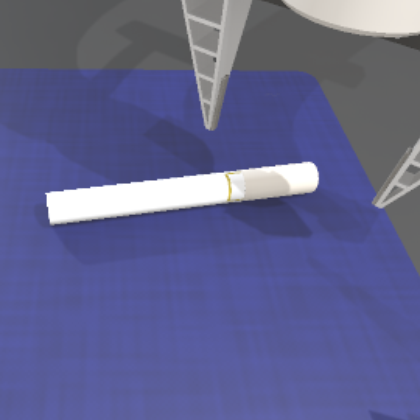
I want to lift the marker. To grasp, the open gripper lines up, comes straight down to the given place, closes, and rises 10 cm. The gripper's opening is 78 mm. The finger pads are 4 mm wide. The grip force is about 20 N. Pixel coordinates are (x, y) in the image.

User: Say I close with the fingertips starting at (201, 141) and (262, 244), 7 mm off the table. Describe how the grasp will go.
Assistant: It's held firmly, and lifts cleanly.
